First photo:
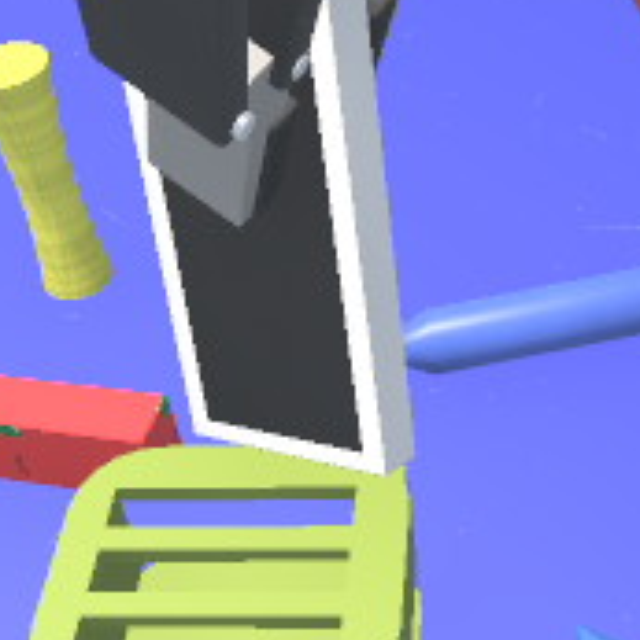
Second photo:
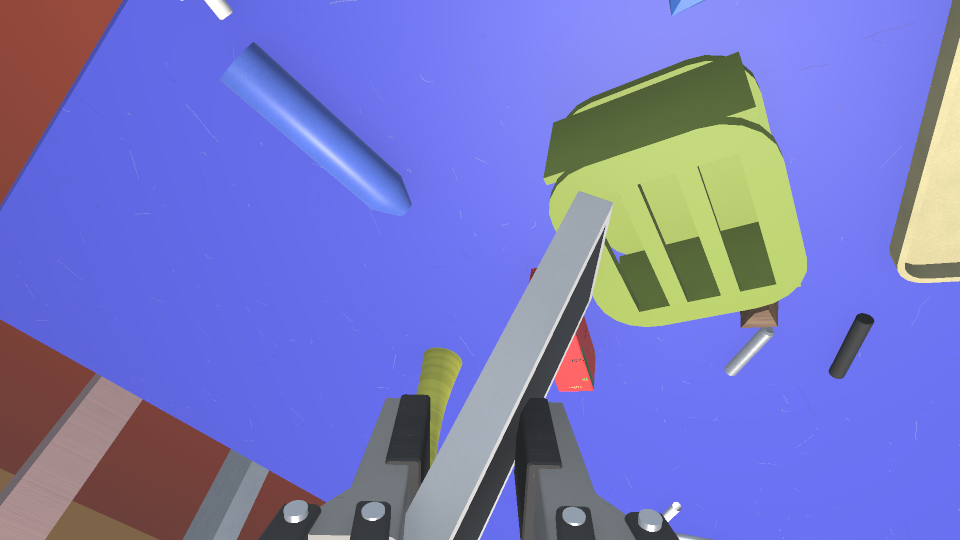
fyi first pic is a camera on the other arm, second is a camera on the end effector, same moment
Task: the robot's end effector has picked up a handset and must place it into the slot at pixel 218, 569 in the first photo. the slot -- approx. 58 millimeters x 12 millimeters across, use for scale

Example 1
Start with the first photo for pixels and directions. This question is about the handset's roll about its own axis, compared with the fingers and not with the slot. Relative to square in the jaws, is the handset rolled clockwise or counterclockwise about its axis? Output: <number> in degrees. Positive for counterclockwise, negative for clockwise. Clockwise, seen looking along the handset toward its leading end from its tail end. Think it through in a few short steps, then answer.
Across its leading end, its midline runs from (213, 427) to (398, 467)
Square in the fingers, that would run from (221, 423) to (391, 472)
So it's rolled about 5° counterclockwise
=> 5

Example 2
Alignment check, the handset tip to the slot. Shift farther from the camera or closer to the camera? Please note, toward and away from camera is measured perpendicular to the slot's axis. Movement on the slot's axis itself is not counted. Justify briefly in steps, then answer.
The first photo: leading end at (300, 446), slot at (218, 569)
The second photo: leading end at (586, 249), slot at (682, 243)
Let g be the gap along the axis, d the offset away from the first photo's camera, and s the offset to the right in the first photo
s ≈ 24.8 mm
In the first photo it looks 21.2 mm out along the axis: 0.65 g + 0.76 d - 0.05 s = 21.2
In the second photo it looks -30.2 mm across the axis (right is positive): -0.87 d - 0.5 s = -30.2
Solving: g = 10.6 mm, d = 20.5 mm
=> closer

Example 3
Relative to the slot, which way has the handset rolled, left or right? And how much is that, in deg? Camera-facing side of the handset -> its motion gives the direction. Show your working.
Across its leading end, its midline runs from (213, 427) to (398, 467)
Matched to the slot, that would run from (183, 453) to (421, 439)
So it's rolled about 30° left
=> 30 deg left

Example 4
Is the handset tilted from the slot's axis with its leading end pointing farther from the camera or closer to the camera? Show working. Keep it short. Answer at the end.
If it were straight, the handset would be seen about 45° from end-on
It's seen about 66° from end-on
Its tail end leans 66 - 45 = 21° farther from the camera, so its leading end points closer to the camera
=> closer
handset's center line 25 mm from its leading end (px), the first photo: (284, 342)
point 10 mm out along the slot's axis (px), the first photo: (209, 541)
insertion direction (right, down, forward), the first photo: [0.11, 0.64, 0.76]
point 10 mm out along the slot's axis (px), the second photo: (684, 263)
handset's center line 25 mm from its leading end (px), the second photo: (557, 309)
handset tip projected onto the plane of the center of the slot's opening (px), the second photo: (588, 229)
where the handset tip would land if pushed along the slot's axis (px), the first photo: (307, 477)

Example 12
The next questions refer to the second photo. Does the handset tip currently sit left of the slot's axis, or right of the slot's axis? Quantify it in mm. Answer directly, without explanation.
31.3 mm left

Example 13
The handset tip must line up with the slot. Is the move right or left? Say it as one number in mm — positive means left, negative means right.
-31.3
